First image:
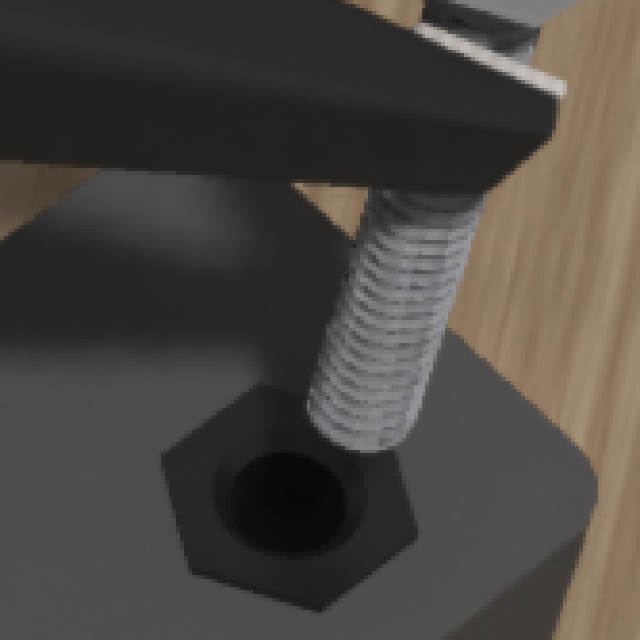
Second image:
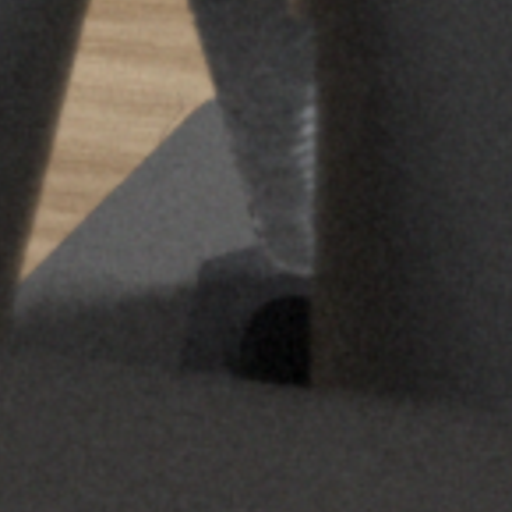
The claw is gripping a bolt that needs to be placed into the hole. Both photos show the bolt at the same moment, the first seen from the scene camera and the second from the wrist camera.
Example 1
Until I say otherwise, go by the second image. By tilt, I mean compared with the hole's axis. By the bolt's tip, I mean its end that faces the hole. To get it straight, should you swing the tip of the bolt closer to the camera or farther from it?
farther
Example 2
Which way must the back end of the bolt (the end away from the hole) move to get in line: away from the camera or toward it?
Toward it
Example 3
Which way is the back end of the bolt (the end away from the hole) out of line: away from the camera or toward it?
Away from the camera
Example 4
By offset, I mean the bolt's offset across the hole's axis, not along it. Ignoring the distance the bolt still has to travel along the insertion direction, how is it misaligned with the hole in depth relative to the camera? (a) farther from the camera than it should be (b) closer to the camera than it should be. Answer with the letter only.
a
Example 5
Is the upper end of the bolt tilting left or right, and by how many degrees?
Left, 9.5 degrees
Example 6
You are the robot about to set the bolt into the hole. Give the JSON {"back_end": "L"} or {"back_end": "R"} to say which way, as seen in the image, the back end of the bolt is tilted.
{"back_end": "L"}
